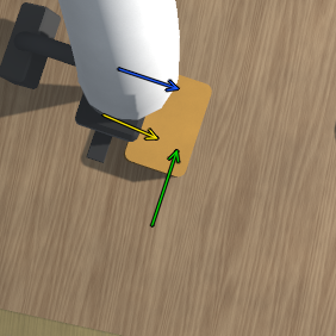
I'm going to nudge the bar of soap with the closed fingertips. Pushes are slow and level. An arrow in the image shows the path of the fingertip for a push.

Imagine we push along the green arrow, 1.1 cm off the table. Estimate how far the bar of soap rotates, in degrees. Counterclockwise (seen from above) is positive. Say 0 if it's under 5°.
8
